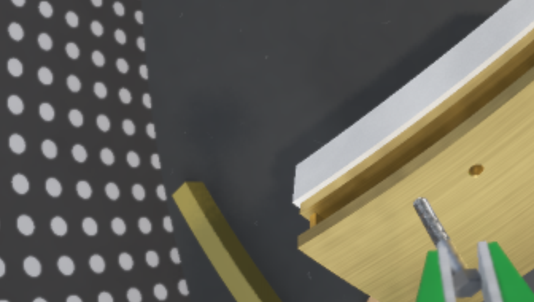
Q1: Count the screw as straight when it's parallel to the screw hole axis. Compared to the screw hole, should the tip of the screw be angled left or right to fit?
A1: Right.

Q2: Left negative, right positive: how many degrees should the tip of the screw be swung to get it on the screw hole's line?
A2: 10°

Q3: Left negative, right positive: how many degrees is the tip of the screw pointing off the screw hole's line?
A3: -10°

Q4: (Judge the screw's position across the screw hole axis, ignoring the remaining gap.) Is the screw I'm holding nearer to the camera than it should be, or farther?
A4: It's nearer than it should be.

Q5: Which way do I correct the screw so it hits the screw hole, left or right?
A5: right

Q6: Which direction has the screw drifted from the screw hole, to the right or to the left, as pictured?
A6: It has drifted to the left.

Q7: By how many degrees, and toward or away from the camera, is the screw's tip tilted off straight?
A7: 5 degrees, toward the camera.

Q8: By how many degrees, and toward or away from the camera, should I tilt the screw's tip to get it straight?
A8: 5 degrees, away from the camera.
